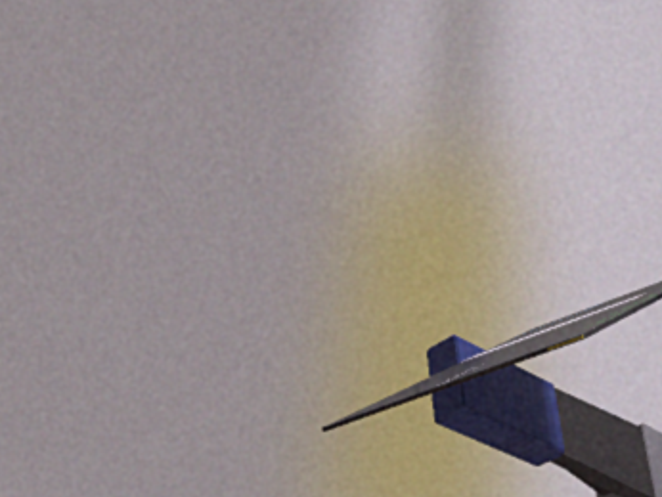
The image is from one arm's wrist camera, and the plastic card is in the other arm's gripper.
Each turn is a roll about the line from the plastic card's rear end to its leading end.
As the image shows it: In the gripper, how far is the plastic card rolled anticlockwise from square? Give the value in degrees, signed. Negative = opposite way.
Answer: -7
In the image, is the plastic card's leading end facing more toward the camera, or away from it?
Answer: toward
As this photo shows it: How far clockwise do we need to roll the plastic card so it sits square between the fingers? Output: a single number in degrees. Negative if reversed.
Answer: -7
